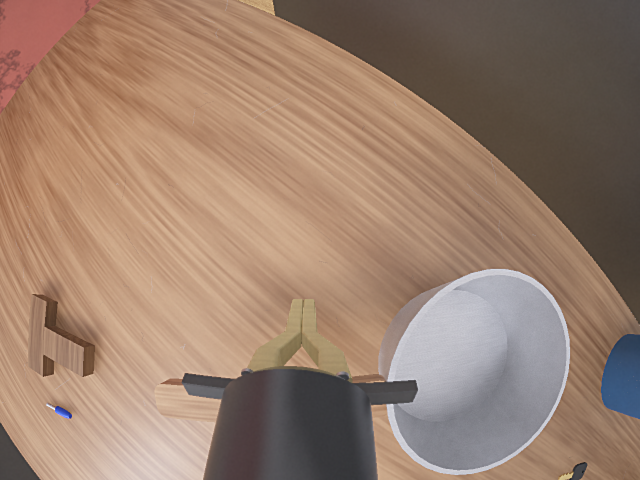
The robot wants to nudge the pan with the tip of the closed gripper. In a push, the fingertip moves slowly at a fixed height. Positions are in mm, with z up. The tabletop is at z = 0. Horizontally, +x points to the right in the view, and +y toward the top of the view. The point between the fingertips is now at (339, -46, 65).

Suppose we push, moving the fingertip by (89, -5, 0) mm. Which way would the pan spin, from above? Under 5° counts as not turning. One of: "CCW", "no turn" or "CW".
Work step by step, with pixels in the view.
The push goes from (303, 307) to (464, 312).
In the view, it goes mostly right.
The center of mass is at (452, 367). Projected to the push's height, it's at (477, 381).
The push's line passes above the center of mass.
Pushing right, above the center of mass, turns it clockwise.
Answer: CW

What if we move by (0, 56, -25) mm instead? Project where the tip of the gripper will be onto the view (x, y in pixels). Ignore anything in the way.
(306, 214)

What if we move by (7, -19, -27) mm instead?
(317, 336)
